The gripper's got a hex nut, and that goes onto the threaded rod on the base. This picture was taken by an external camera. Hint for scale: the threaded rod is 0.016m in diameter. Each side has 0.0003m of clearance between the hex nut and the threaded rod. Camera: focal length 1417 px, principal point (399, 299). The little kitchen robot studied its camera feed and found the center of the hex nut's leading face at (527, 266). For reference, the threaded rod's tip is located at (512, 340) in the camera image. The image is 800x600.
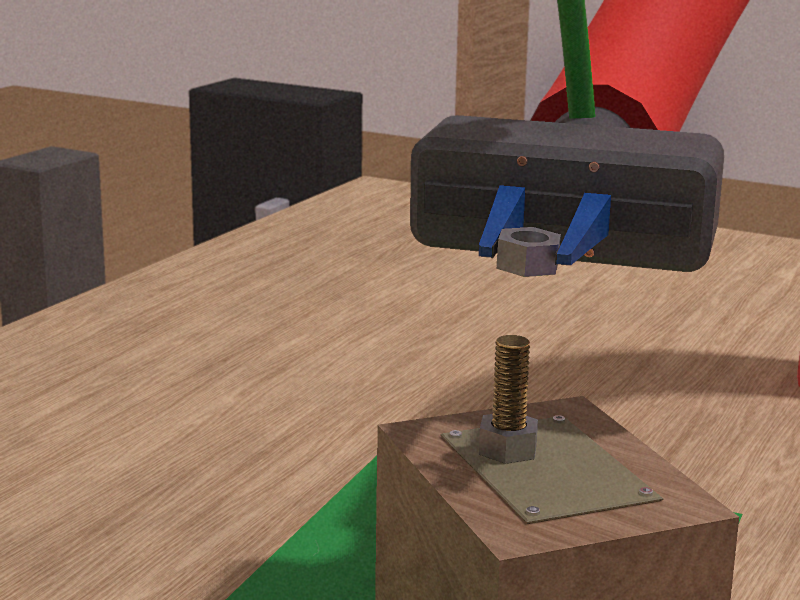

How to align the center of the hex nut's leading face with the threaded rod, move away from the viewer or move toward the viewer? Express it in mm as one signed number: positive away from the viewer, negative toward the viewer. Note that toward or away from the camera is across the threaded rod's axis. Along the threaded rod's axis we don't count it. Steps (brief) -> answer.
Bottom at (527, 266), threaded rod at (512, 340)
Gap along the axis ≈ 39.6 mm
Pushed straight on, it lands at (523, 351)
Its miss has a component of 11.0 px toward the viewer
Scale that way ≈ 0.79 px/mm
Offset = 11.0 / 0.79 = 13.9 mm
So: 13.9
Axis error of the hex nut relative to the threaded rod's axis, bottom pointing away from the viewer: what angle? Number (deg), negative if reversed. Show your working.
If it were straight, the hex nut would be seen about 73° from end-on
It's seen about 72° from end-on
Its upper end leans 73 - 72 = 1° toward the viewer, so its bottom points away from the viewer
So: 1
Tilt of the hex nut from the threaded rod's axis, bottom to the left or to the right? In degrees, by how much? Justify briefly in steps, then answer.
Bottom at (527, 266)
10 mm back along its center line: (529, 244)
If it were straight, that would be at (528, 244)
The difference has a component of 0.8 px to the right
At about 2.33 px/mm, that's 0.8 / 2.33 = 0.3 mm
Its upper end leans asin(0.3 / 10) = 2° that way, so its bottom points to the left
So: Left, 2°
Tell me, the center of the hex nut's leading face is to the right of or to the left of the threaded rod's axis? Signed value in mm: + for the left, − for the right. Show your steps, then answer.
Bottom at (527, 266), threaded rod at (512, 340)
Gap along the axis ≈ 39.6 mm
Pushed straight on, it lands at (523, 351)
Its miss has a component of 10.8 px to the right
Scale that way ≈ 2.25 px/mm
Offset = 10.8 / 2.25 = 4.8 mm
So: -4.8
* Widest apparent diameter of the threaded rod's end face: 32 px
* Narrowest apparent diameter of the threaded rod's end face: 11 px
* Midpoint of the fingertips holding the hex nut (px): (524, 255)
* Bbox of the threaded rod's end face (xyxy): [496, 334, 528, 346]
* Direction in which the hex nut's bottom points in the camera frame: [-0.05, 0.94, 0.34]
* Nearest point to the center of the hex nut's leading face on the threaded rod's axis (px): (516, 256)
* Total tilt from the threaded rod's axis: 2°
